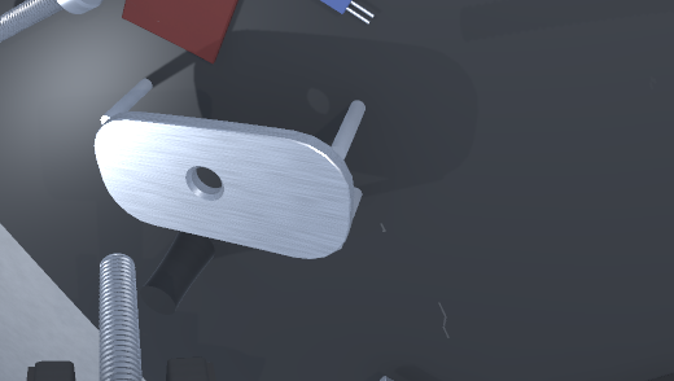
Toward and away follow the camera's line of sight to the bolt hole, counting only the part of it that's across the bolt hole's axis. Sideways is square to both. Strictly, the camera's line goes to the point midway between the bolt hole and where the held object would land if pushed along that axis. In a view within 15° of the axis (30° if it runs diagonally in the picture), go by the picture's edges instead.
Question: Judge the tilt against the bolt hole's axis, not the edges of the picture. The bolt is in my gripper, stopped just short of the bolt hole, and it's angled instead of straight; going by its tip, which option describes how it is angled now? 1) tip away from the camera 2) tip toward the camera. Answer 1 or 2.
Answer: 1
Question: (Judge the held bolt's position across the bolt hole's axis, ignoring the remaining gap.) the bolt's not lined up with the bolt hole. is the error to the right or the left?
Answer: to the left
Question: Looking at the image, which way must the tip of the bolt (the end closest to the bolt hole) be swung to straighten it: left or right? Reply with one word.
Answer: right
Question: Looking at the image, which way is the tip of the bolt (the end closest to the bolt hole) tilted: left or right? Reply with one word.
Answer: left
